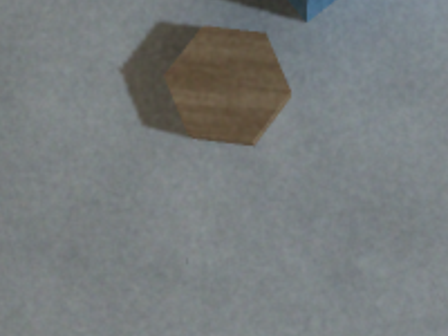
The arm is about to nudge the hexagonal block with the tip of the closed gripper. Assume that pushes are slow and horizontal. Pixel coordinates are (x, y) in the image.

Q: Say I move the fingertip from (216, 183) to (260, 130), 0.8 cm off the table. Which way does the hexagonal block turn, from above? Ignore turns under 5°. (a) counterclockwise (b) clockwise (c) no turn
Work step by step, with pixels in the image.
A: In the image, it goes mostly up.
The center of mass is at (228, 86).
The push's line passes right of the center of mass.
Pushing up, right of the center of mass, turns it counterclockwise.
Answer: a
